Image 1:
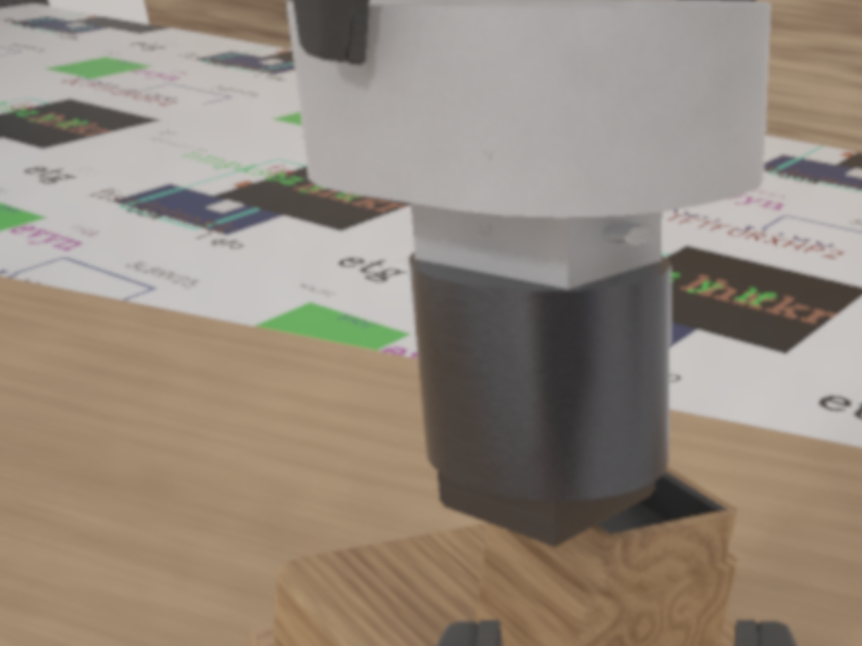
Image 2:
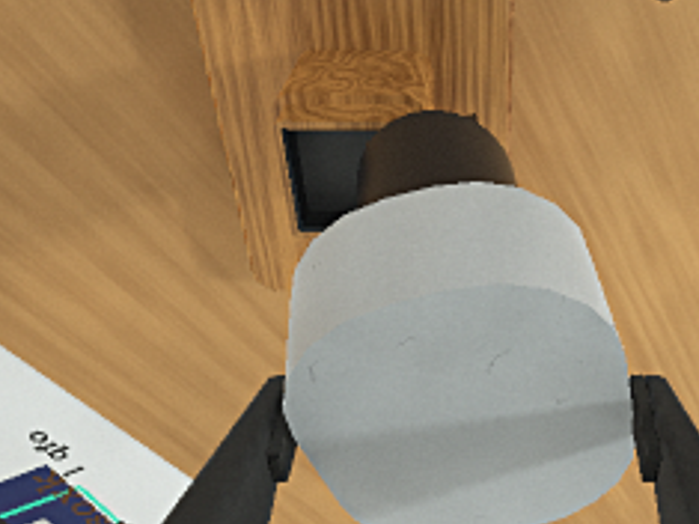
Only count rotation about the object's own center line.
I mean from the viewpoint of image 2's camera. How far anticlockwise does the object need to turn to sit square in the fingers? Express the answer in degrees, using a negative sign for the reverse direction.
-12
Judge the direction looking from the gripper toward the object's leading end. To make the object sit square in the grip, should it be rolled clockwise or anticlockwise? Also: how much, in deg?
clockwise, 12°
